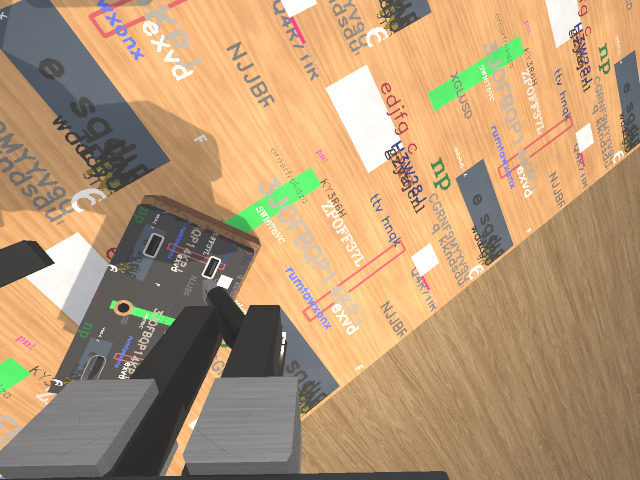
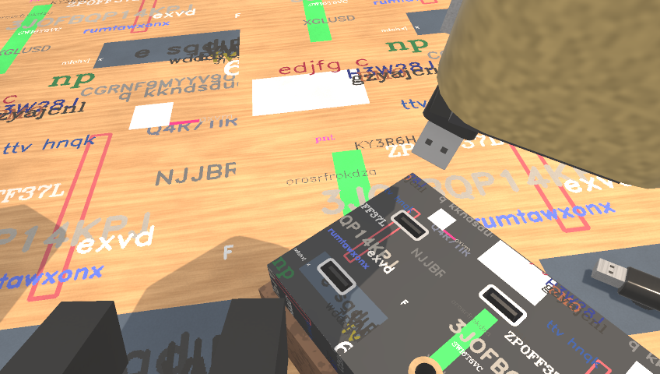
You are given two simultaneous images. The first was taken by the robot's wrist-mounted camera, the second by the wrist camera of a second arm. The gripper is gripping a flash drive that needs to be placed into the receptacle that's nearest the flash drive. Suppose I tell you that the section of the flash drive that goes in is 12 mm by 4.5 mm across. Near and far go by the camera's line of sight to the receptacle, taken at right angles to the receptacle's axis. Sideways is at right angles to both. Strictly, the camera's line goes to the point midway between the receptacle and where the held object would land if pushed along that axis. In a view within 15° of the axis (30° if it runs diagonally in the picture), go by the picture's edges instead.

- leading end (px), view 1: [207, 289]
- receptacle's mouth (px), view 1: [211, 267]
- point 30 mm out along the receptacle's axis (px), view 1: [204, 282]
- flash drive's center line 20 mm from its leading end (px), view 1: [222, 310]
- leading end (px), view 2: [428, 159]
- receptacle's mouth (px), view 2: [409, 225]
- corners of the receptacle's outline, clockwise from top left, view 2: [393, 218], [402, 211], [426, 232], [416, 238]
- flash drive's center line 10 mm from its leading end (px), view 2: [444, 132]
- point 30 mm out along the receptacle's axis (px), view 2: [417, 167]
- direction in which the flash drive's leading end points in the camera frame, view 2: [-0.38, 0.81, 0.45]
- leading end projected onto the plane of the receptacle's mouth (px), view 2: [417, 224]
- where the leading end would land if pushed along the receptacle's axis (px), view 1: [214, 271]
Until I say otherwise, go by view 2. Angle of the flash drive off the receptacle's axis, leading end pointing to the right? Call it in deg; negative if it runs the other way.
-20
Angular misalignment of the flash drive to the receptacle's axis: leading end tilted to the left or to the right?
left
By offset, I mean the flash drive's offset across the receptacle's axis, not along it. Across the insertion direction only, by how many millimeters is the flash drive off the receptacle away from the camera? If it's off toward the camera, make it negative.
+1.0 mm
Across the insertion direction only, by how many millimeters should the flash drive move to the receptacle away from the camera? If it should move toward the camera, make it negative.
-1.0 mm
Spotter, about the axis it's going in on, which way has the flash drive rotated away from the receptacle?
Counterclockwise
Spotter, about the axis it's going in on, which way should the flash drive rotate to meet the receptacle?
Clockwise
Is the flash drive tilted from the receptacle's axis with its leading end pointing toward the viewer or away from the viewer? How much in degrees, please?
23 degrees toward
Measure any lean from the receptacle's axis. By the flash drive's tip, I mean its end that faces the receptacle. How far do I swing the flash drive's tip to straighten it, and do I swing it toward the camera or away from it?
23°, away from the camera
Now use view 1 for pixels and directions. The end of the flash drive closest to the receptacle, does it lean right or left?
It leans left.
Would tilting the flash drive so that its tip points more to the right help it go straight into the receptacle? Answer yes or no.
yes
